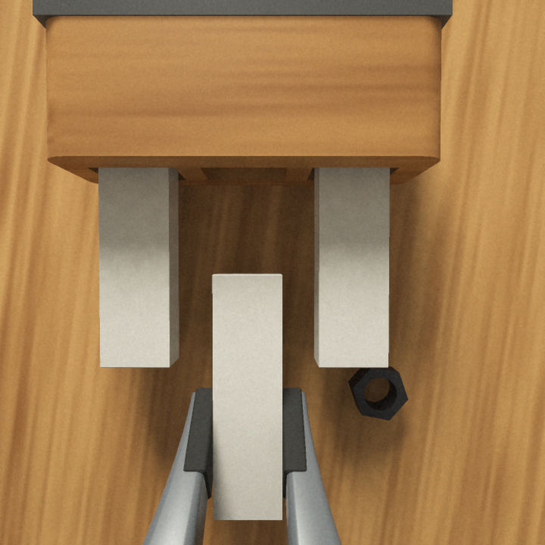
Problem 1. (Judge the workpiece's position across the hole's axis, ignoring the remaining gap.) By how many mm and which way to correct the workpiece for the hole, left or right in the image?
0.9 mm left
